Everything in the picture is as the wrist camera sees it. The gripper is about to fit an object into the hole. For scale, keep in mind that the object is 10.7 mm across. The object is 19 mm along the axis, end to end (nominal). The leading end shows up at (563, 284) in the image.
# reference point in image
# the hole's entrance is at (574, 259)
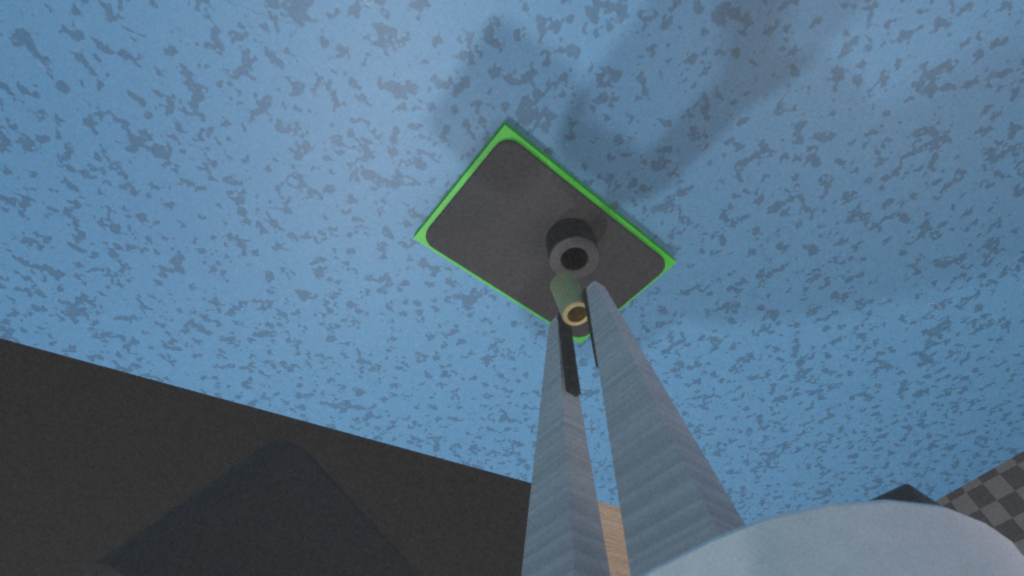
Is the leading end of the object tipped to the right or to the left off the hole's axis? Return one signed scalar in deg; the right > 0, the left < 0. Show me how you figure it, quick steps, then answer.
Leading end at (563, 284)
10 mm back along its center line: (570, 299)
If it were straight, that would be at (566, 300)
The difference has a component of 3.8 px to the right
At about 2.76 px/mm, that's 3.8 / 2.76 = 1.4 mm
Its rear end leans asin(1.4 / 10) = 8° that way, so its leading end points to the left
Answer: -8
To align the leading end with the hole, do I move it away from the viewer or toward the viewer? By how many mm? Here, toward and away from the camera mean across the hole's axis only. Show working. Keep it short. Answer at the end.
Leading end at (563, 284), hole at (574, 259)
Gap along the axis ≈ 24.2 mm
Pushed straight in, it lands at (557, 250)
Its miss has a component of 12.7 px toward the viewer
Scale that way ≈ 1.98 px/mm
Offset = 12.7 / 1.98 = 6.4 mm
Answer: 6.4 mm away
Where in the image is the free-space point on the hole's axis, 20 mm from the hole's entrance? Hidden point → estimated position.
(581, 287)
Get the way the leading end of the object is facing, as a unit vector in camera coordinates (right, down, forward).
[-0.17, -0.57, 0.80]
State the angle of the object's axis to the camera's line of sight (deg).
38
